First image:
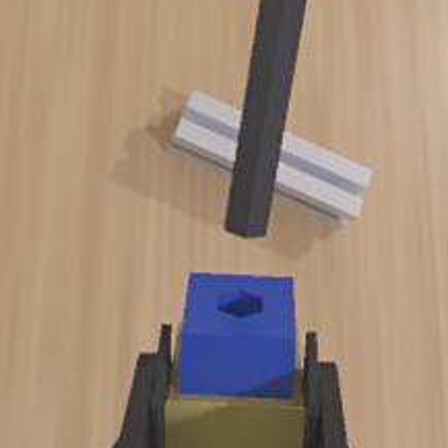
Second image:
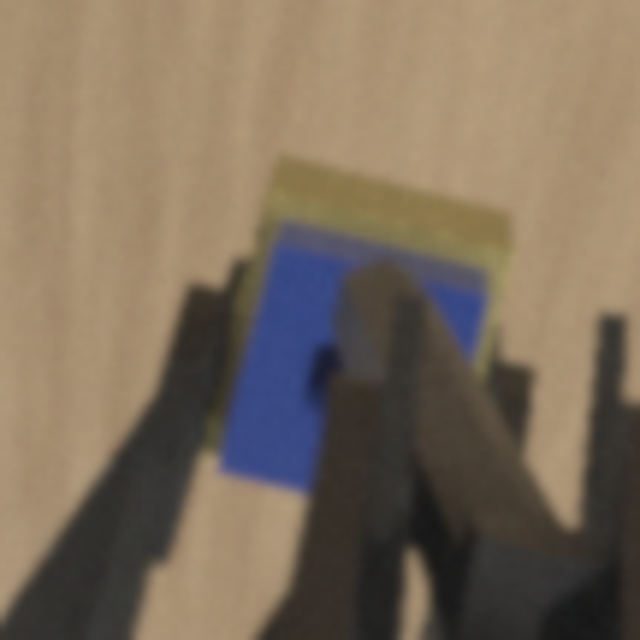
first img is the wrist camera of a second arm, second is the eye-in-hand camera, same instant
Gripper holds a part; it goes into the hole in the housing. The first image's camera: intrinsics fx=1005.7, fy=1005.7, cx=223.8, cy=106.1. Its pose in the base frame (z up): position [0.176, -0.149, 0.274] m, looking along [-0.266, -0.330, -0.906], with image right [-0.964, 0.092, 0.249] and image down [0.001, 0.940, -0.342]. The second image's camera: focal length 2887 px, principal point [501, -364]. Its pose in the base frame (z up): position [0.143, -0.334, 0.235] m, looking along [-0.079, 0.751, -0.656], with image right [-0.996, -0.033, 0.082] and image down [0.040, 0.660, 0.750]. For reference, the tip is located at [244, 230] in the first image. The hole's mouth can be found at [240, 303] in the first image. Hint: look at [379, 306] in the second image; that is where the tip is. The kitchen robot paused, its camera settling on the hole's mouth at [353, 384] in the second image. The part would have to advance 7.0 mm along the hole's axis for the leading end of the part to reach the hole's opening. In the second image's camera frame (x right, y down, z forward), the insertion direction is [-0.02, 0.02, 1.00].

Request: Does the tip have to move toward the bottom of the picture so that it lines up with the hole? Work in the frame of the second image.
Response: Yes
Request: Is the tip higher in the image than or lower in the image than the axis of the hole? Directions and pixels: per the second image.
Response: Higher
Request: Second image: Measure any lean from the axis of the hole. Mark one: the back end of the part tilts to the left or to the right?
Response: right
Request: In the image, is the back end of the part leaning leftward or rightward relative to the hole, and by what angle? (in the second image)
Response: Rightward, 6.5°
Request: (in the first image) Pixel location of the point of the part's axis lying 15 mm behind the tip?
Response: [262, 121]
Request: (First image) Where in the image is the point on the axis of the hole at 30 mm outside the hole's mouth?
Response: [250, 77]
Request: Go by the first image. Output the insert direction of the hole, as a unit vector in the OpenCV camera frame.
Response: [-0.03, 0.94, 0.34]
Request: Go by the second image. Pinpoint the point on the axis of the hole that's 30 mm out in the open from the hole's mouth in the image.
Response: [336, 520]
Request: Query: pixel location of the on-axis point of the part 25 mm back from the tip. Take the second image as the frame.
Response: [424, 403]
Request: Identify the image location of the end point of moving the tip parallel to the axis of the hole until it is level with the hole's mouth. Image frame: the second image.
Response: [381, 283]
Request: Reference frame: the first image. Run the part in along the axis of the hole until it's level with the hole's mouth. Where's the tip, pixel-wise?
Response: [242, 277]
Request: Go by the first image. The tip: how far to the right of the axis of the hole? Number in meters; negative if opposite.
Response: +0.0002
